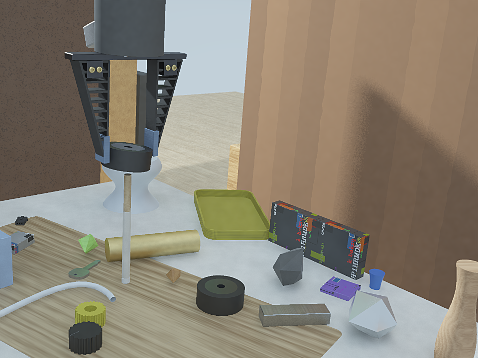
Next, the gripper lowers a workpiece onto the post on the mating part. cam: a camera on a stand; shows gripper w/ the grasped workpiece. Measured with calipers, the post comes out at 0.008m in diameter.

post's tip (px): (127, 174)
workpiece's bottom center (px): (125, 166)
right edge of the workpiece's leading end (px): (150, 169)
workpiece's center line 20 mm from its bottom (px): (127, 148)
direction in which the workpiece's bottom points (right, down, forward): [-0.16, 0.97, 0.20]
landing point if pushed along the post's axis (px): (125, 175)
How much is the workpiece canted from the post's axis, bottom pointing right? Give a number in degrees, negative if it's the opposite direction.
-6
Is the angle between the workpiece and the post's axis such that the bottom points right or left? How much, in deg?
left, 6 deg
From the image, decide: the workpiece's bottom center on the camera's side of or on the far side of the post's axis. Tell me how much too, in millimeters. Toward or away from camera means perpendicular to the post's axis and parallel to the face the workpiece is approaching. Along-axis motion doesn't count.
Hard to tell from this view: probably between 11.0 mm to the camera's side and 5.0 mm to the far side. A closer look or another angle would help.
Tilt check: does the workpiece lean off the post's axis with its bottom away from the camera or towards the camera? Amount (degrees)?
towards, 4 deg
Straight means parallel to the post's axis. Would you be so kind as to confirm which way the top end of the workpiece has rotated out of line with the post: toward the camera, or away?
Away
